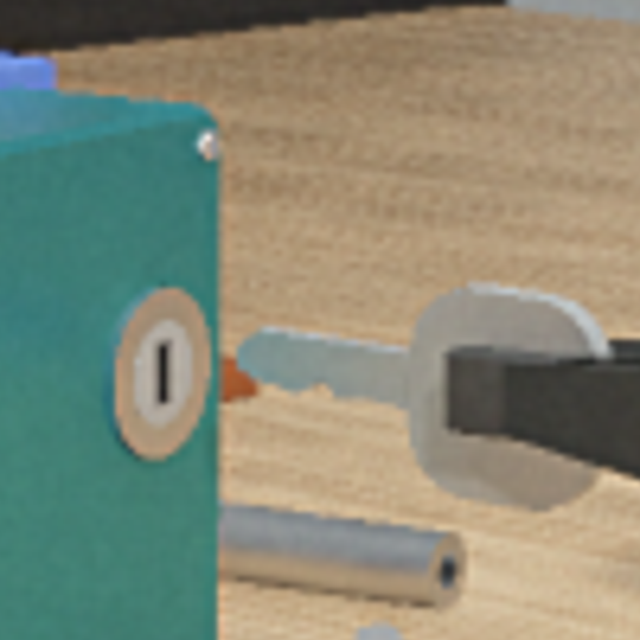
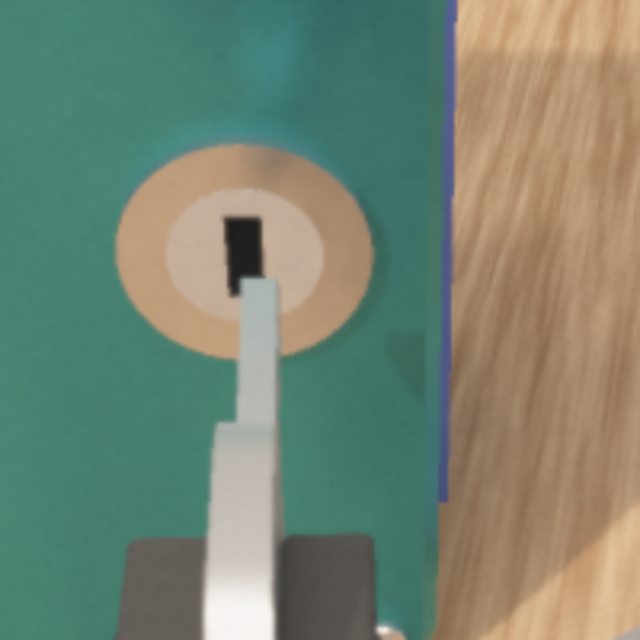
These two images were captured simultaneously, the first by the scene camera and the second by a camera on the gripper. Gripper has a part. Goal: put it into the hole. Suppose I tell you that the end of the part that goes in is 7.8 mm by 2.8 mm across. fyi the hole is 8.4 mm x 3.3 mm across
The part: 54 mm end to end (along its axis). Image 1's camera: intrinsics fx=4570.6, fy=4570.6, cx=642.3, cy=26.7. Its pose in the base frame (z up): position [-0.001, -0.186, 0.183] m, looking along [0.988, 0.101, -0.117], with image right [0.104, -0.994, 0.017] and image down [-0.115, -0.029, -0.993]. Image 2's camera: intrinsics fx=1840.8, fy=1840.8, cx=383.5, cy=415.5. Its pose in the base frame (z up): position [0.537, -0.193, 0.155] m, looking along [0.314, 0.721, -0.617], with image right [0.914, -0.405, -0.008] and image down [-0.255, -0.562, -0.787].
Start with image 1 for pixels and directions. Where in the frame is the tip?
(241, 354)
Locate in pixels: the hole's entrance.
(163, 373)
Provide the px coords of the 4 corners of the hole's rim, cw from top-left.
(156, 343), (170, 339), (170, 402), (155, 406)
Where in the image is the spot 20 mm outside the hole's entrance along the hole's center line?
(291, 389)
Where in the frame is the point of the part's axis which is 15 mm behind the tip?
(339, 370)
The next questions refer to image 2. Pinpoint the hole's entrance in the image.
(244, 256)
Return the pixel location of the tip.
(262, 295)
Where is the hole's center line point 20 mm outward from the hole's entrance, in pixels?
(236, 395)
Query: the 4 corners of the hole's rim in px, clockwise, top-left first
(222, 216), (261, 215), (266, 296), (228, 296)
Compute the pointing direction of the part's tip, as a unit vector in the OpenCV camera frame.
[-0.03, -0.64, 0.76]
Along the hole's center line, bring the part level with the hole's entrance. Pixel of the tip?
(266, 223)
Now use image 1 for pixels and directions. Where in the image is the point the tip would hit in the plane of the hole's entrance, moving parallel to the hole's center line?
(172, 345)
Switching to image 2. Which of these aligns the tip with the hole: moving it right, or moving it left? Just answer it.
Left
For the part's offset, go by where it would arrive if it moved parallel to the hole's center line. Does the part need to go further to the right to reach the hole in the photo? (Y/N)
N
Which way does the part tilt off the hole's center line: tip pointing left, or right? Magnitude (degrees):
Left, 1°
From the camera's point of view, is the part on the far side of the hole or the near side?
The near side
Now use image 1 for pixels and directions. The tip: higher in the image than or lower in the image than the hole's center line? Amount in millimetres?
Higher, 3.7 mm
